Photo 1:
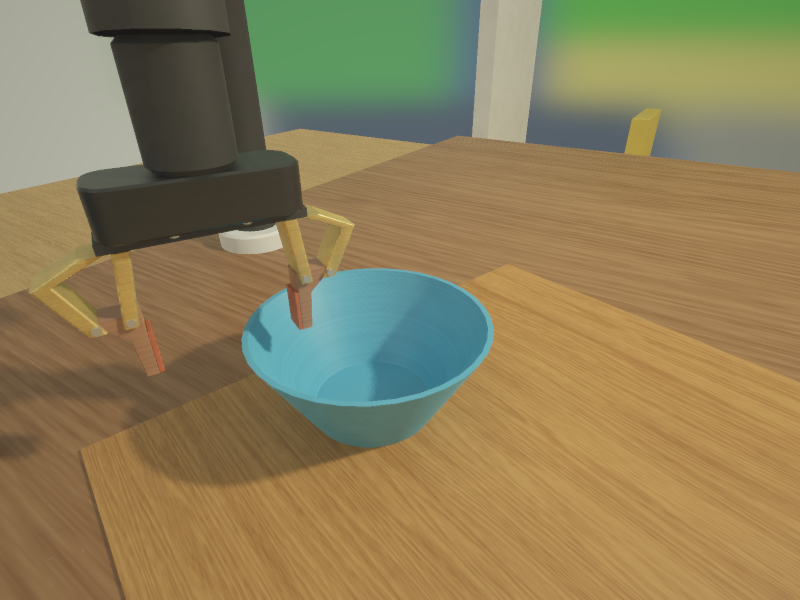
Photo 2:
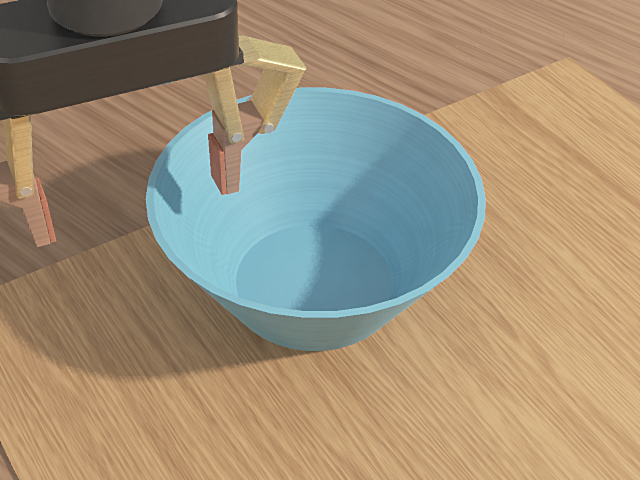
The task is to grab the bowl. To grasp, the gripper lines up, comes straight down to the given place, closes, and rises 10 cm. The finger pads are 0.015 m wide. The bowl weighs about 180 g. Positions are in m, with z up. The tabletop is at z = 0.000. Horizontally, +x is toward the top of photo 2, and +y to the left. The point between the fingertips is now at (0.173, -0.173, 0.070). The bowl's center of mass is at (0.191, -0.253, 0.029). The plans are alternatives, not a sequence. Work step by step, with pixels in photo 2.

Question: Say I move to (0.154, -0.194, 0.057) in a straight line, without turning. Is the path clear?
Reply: Path of the gripper's tip: (136, 207) to (183, 258)
Height above the table: 0.070 m to 0.057 m
Nothing is in the way.
Answer: Yes.

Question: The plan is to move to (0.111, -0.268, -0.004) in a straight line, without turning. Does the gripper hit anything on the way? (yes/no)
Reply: Path of the gripper's tip: (136, 207) to (343, 420)
Height above the table: 0.070 m to -0.004 m
After 0.085 m, a finger hits the bowl at (365, 322).
Answer: yes
